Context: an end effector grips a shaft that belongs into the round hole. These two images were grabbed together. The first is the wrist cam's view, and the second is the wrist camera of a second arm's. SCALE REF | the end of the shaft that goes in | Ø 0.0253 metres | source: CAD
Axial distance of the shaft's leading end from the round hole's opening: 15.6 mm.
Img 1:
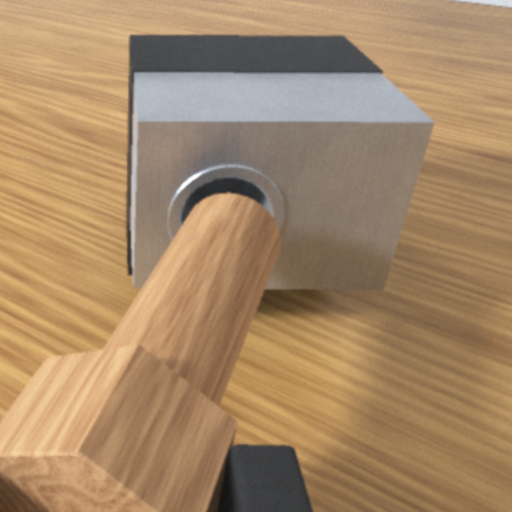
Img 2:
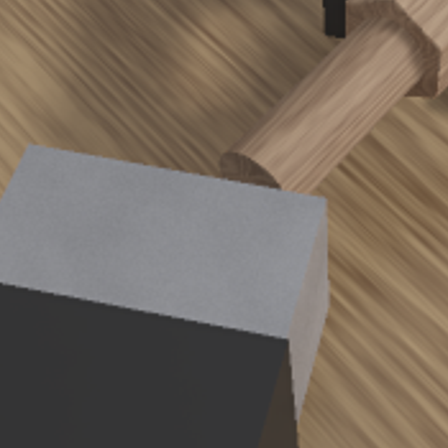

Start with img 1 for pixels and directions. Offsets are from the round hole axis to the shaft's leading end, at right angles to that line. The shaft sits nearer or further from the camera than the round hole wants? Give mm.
Nearer, 4.0 mm.

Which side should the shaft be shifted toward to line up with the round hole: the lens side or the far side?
the far side

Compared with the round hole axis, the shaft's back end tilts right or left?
left

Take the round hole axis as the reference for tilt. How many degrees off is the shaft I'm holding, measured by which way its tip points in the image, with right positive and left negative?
23°
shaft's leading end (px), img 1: (232, 236)
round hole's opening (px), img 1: (225, 219)
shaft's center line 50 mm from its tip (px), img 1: (168, 360)
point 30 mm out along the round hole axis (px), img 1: (243, 280)
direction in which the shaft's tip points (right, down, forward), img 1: [0.41, -0.54, 0.74]
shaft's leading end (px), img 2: (253, 187)
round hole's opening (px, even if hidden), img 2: (236, 239)
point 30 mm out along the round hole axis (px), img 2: (264, 156)
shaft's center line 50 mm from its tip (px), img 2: (357, 84)
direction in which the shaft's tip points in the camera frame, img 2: [-0.57, 0.66, -0.48]
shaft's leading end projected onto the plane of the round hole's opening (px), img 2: (238, 232)
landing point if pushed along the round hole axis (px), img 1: (223, 207)
